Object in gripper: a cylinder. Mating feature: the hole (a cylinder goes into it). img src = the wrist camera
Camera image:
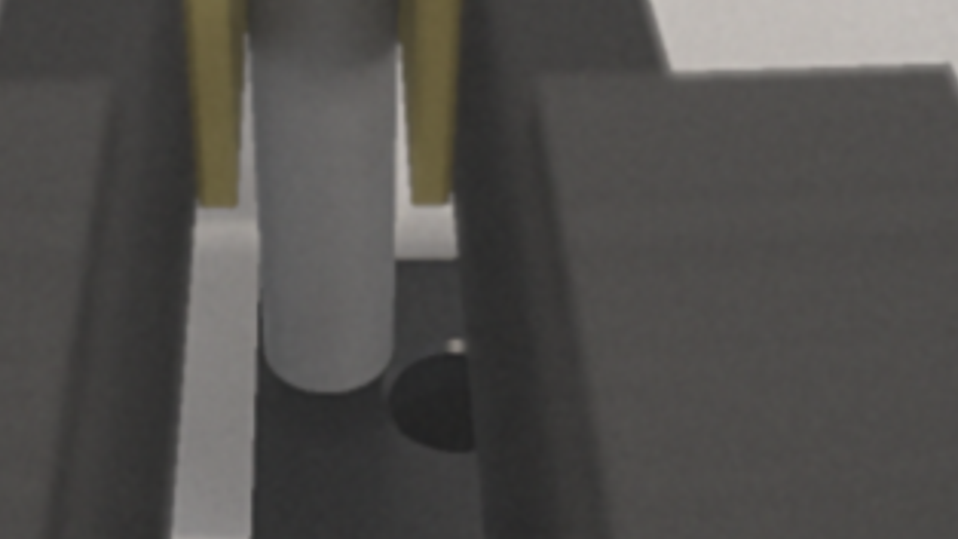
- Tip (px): [328, 344]
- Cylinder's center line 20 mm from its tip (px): [325, 158]
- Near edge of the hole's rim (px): [456, 446]
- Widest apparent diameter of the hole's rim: 134 px
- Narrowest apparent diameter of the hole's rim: 99 px
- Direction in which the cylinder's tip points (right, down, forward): [0.02, 0.85, 0.53]
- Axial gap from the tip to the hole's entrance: 3.1 mm
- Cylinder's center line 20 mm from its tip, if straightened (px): [326, 159]
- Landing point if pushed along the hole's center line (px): [328, 369]
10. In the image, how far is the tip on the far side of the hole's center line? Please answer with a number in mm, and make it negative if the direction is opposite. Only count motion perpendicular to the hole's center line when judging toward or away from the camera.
2.5
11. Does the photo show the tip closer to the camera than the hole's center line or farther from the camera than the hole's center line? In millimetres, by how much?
2.5 mm farther
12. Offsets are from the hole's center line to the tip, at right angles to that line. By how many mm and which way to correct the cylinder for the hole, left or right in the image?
10.5 mm right
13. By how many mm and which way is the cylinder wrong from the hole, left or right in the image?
10.5 mm left
